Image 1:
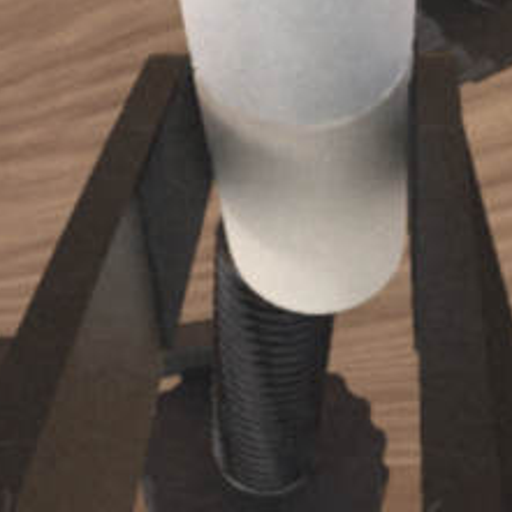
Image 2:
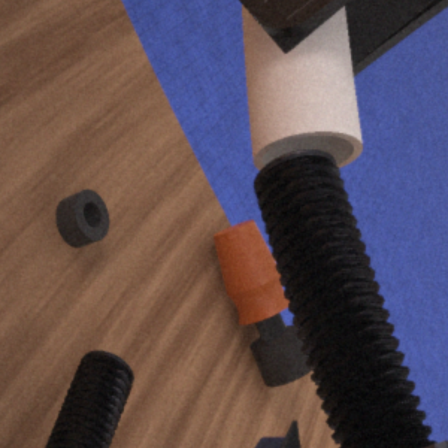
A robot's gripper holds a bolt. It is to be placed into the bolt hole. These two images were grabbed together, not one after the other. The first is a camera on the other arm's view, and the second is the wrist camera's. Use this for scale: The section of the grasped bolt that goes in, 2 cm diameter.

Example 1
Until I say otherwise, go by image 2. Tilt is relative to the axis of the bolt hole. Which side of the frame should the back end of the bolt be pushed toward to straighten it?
Left
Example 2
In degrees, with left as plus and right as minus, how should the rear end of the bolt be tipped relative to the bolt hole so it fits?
+9°
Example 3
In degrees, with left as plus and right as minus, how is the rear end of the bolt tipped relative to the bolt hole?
-9°
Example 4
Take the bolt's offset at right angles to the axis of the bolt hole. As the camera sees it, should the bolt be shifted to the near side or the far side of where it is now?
the far side
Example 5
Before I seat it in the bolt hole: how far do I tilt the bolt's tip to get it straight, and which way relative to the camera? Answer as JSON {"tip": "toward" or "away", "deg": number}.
{"tip": "toward", "deg": 9}
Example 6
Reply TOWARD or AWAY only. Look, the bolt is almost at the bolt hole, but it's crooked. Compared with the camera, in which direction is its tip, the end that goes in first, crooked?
AWAY
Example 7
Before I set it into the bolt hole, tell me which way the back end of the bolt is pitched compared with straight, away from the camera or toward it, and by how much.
Toward the camera by 9°
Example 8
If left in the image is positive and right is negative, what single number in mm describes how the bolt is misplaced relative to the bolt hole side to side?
+4 mm
